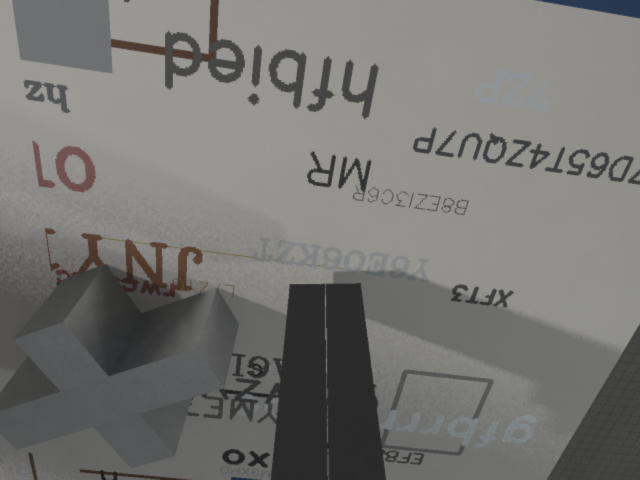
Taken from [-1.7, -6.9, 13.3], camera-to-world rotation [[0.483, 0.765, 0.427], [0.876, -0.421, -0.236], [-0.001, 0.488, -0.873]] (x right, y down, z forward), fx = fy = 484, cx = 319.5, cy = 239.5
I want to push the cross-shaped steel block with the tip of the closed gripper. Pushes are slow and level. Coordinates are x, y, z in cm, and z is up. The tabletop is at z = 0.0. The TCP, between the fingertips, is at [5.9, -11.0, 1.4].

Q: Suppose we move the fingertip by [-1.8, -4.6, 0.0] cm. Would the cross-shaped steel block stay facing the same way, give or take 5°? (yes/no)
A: no

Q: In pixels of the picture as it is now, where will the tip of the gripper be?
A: [166, 315]

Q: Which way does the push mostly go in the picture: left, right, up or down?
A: left

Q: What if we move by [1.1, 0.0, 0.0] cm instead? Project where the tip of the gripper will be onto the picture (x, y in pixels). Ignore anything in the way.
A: [342, 324]

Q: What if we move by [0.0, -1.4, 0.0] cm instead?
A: [284, 317]

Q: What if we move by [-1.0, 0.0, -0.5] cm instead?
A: [310, 265]
